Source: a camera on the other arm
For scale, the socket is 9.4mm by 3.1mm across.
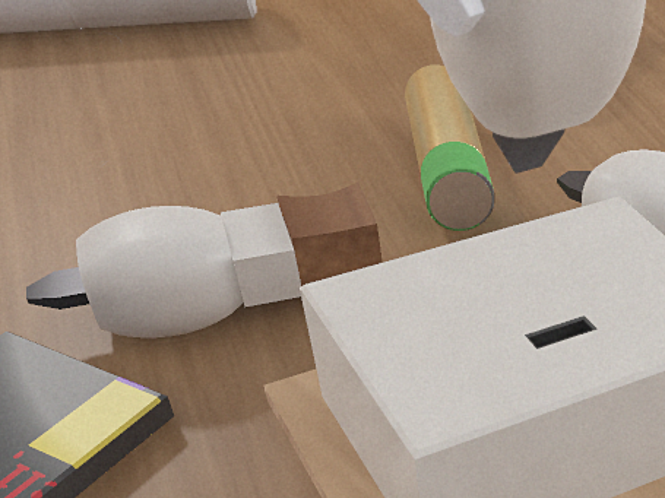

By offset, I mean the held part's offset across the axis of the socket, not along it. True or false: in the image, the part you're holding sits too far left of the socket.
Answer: True
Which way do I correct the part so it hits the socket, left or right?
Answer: right
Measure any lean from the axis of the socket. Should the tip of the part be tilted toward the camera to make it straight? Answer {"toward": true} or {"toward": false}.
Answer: {"toward": true}
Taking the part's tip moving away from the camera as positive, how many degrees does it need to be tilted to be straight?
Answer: -11°
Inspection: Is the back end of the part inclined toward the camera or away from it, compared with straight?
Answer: The back end is inclined 11° toward the camera.
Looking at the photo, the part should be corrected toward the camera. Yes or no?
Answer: No
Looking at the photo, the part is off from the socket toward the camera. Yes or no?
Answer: Yes
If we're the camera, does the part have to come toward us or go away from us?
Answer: away from us
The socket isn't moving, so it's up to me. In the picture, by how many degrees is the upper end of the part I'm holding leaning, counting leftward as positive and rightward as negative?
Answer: -4°
